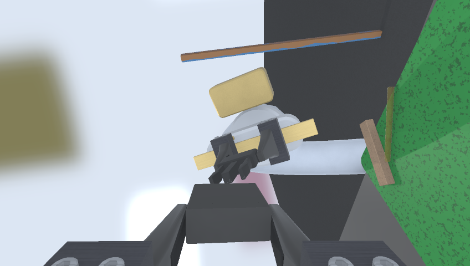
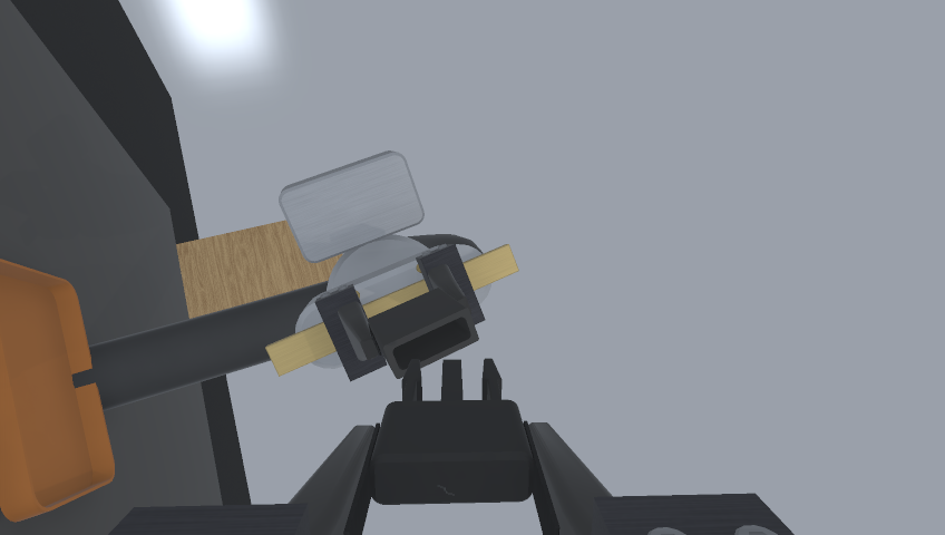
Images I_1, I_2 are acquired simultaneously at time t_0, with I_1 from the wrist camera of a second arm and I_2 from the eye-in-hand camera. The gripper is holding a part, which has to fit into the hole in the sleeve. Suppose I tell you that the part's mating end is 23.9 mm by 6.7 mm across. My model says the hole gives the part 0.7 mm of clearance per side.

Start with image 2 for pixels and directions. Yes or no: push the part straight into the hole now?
No. Swing the part's back end 18° to the right, pivoting on its tip. Twist it 20° anticlockwise, as seen from its back end. Move the part 2.3 mm to the right and 1.2 mm toward the bottom of the picture. Then slide it straight in.
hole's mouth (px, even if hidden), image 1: (225, 196)
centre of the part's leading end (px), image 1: (226, 178)
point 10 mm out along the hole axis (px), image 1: (224, 189)
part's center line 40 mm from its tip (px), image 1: (240, 160)
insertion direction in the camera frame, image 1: [0.08, 0.07, -0.99]
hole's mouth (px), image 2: (432, 343)
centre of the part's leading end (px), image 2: (452, 370)
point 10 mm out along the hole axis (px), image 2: (442, 353)
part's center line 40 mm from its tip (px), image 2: (452, 457)
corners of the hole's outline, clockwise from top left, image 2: (391, 349), (464, 315), (472, 337), (400, 371)
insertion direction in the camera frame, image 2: [-0.35, -0.18, 0.92]
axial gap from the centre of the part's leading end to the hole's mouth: 26.4 mm
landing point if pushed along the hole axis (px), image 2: (425, 340)
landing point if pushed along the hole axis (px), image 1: (228, 192)
